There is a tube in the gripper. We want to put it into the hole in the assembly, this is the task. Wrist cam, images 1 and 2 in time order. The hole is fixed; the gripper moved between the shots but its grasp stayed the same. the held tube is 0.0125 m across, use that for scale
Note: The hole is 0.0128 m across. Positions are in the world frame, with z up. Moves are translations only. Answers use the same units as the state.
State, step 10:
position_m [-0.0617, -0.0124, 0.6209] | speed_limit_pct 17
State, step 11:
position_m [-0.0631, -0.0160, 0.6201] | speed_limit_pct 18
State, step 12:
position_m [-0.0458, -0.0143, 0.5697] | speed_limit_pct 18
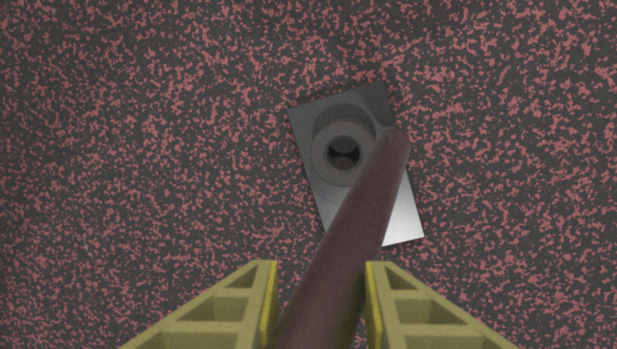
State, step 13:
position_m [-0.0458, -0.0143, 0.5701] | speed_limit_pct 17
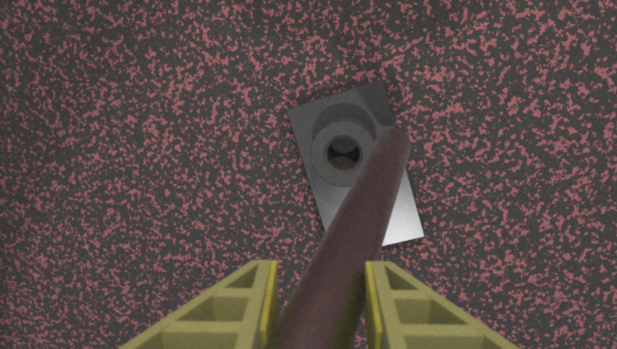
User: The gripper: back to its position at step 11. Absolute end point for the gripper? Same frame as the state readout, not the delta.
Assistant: [-0.0631, -0.0160, 0.6201]
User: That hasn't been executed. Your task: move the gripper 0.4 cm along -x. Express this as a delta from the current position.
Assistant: [-0.0040, 0.0000, 0.0000]
